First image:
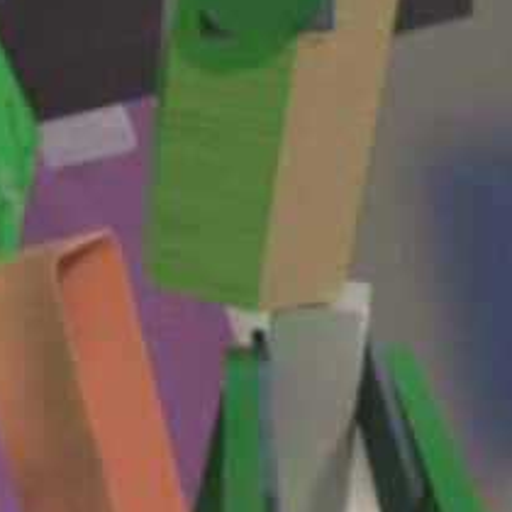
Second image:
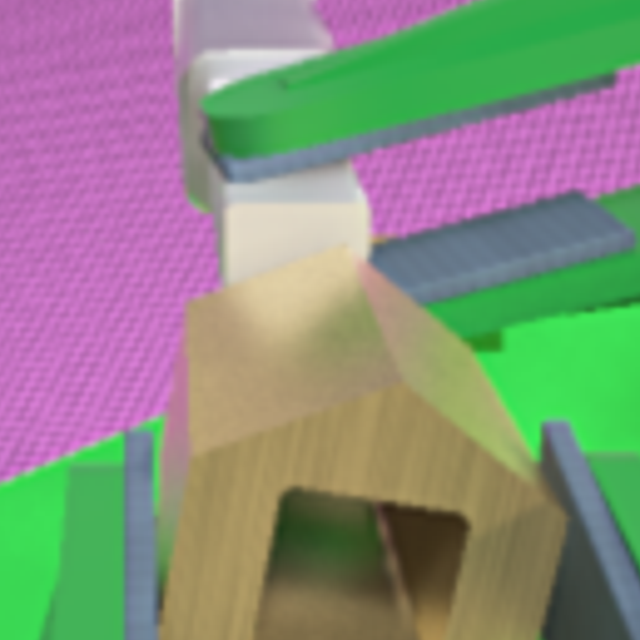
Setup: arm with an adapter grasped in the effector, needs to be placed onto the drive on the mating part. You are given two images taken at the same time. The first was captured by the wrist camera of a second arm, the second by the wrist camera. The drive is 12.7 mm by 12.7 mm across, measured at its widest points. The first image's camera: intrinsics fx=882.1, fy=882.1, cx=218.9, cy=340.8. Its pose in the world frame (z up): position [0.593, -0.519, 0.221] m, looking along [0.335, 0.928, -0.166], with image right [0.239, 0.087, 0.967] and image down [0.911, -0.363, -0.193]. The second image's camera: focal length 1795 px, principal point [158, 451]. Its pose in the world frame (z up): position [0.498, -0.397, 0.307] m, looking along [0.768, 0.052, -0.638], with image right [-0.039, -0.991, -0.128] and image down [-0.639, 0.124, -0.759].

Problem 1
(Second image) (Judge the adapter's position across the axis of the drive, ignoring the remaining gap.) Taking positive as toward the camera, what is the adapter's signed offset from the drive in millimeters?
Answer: -11.8 mm
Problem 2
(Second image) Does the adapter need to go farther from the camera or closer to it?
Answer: Closer to the camera, by 11.8 mm.
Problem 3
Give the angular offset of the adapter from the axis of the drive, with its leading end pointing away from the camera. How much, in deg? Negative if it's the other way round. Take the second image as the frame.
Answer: 6
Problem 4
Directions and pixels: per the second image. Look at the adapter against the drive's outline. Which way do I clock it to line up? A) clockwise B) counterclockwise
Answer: B
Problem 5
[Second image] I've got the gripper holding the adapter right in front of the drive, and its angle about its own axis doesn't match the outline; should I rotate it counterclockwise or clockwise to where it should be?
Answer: Rotate it 10° counterclockwise.
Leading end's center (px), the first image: [236, 274]
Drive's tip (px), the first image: [321, 293]
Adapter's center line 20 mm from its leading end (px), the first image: [257, 128]
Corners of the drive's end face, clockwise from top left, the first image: [282, 275], [370, 283], [366, 312], [269, 303]
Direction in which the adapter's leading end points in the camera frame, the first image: [-0.13, 0.92, 0.37]
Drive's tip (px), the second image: [296, 272]
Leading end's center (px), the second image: [312, 402]
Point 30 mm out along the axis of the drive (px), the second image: [326, 403]
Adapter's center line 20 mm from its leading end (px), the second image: [330, 475]
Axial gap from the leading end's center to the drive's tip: 2.0 mm
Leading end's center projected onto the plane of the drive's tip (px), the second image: [310, 393]
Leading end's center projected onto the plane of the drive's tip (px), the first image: [236, 288]
